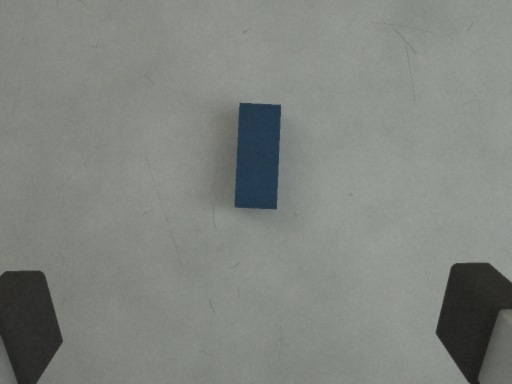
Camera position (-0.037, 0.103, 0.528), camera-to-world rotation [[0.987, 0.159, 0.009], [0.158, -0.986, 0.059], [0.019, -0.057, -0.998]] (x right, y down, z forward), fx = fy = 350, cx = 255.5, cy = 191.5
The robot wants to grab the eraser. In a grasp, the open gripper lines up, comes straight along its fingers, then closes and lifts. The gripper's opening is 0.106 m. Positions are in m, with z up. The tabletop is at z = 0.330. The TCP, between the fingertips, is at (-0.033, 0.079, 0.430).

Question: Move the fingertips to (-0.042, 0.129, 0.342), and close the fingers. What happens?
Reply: It's held firmly, and lifts cleanly.
